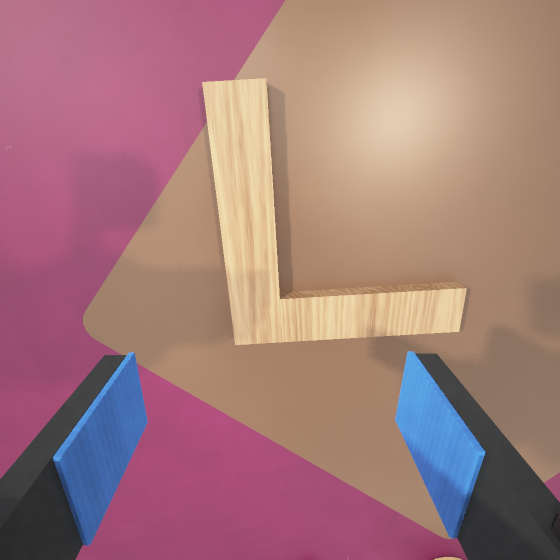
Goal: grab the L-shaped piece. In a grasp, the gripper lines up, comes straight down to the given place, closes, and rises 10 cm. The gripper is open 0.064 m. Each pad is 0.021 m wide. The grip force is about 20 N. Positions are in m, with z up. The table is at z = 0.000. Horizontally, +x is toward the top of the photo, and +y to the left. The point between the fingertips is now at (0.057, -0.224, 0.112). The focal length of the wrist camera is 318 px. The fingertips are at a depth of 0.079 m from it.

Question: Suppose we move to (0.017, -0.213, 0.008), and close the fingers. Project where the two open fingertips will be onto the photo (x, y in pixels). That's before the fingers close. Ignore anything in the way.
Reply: (201, 322) and (308, 322)

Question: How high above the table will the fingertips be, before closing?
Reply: 0.008 m

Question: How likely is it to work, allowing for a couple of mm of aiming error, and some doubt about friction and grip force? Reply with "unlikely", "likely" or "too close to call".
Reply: unlikely
